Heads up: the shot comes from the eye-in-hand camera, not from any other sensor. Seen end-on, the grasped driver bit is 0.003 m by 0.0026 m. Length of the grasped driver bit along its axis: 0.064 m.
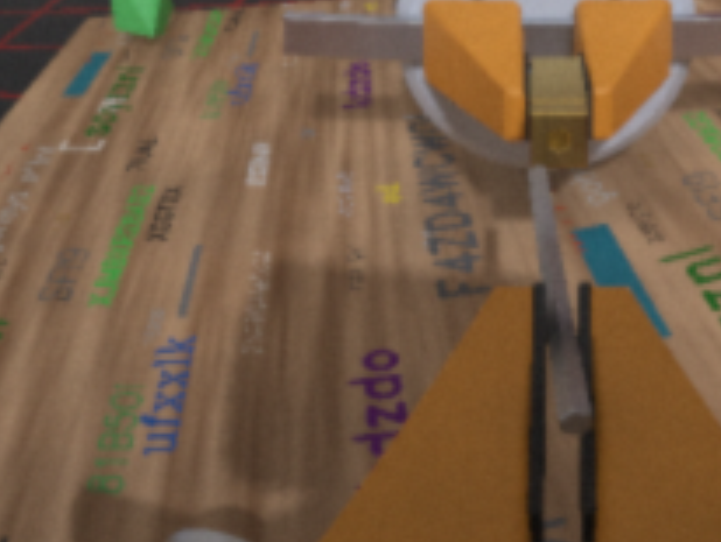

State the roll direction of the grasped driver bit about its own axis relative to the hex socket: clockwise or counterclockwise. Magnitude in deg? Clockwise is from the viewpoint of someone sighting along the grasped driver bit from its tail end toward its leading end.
Unclear from this view: probably between 26° clockwise and 23° counterclockwise. A closer look or another angle would help.
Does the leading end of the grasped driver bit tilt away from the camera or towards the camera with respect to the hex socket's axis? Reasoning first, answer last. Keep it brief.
Leading end at (537, 173)
50 mm back along its center line: (562, 340)
If it were straight, that would be at (536, 371)
The difference has a component of 30.1 px towards the camera
At about 7.84 px/mm, that's 30.1 / 7.84 = 3.8 mm
Its tail end leans asin(3.8 / 50) = 4° that way, so its leading end points away from the camera
Answer: away
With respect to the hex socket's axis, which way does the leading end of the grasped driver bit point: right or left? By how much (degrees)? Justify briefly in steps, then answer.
Leading end at (537, 173)
50 mm back along its center line: (562, 340)
If it were straight, that would be at (536, 371)
The difference has a component of 27.6 px right
At about 10.67 px/mm, that's 27.6 / 10.67 = 2.6 mm
Its tail end leans asin(2.6 / 50) = 3° that way, so its leading end points left
Answer: left, 3°
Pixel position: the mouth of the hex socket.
(559, 140)
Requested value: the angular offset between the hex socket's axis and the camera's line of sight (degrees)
22°
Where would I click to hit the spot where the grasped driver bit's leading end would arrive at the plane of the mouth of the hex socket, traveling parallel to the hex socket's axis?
(538, 139)
